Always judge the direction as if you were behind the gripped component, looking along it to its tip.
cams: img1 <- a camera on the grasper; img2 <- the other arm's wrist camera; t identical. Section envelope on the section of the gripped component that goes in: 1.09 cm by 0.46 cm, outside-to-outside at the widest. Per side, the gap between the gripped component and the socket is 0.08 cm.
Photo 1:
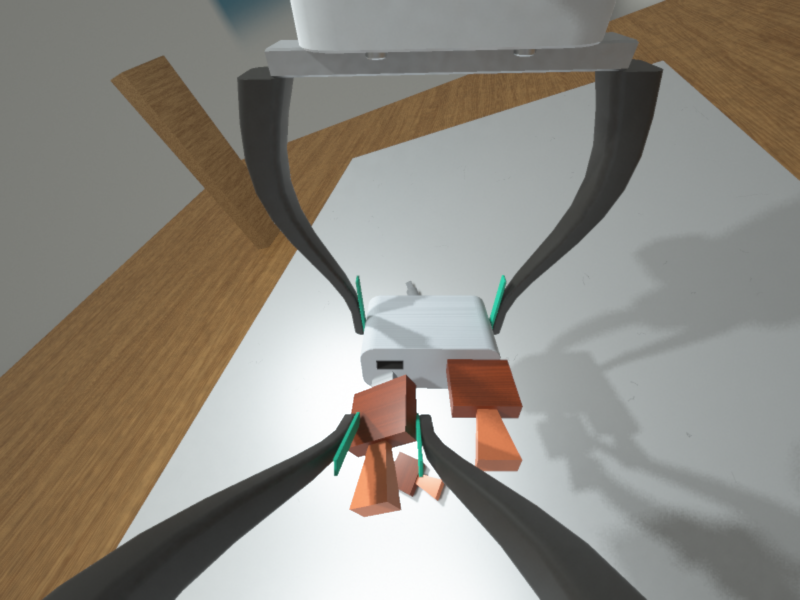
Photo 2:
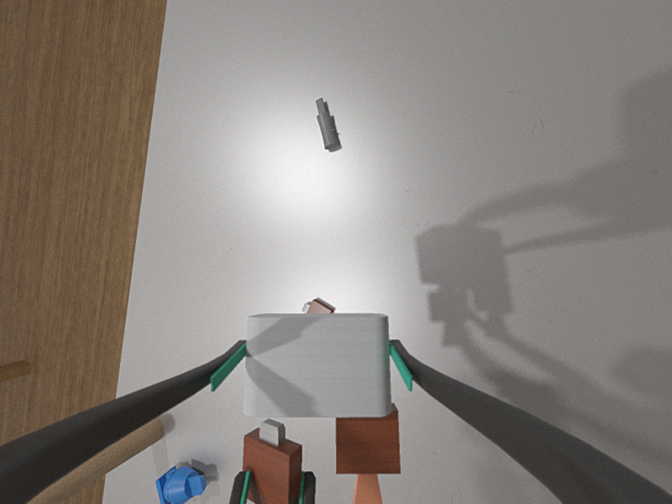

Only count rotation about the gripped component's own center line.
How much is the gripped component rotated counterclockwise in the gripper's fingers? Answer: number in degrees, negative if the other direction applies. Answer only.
+31
